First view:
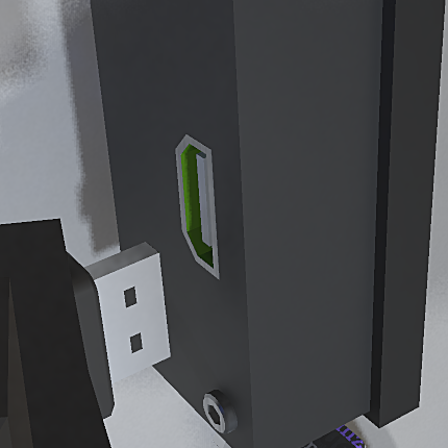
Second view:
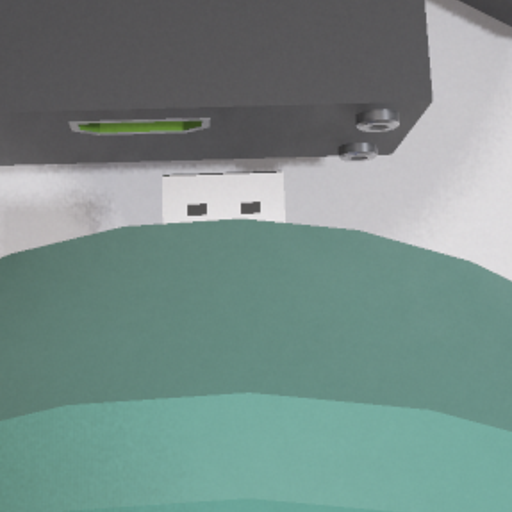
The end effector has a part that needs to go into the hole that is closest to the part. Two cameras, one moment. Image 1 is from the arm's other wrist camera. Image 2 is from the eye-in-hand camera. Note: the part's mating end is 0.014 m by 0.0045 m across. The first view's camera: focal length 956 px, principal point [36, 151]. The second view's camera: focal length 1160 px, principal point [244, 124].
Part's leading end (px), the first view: [155, 295]
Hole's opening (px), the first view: [196, 203]
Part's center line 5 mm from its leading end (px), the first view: [116, 312]
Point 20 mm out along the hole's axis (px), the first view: [32, 270]
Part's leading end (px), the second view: [222, 176]
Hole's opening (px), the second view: [140, 126]
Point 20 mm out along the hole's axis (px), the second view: [143, 296]
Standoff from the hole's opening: 6 mm
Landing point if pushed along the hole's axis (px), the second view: [220, 124]
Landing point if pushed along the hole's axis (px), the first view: [202, 274]

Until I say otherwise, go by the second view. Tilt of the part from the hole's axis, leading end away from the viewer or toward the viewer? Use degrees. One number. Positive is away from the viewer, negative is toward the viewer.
0

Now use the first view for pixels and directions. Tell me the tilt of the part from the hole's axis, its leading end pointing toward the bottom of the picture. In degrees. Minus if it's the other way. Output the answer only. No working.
0
